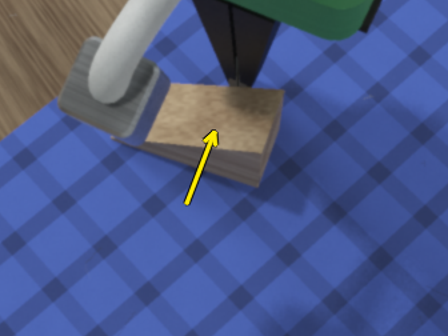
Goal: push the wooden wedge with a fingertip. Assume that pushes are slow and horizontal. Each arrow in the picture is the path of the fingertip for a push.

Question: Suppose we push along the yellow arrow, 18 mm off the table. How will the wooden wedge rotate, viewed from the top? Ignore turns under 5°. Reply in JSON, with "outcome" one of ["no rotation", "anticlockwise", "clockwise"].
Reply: {"outcome": "no rotation"}
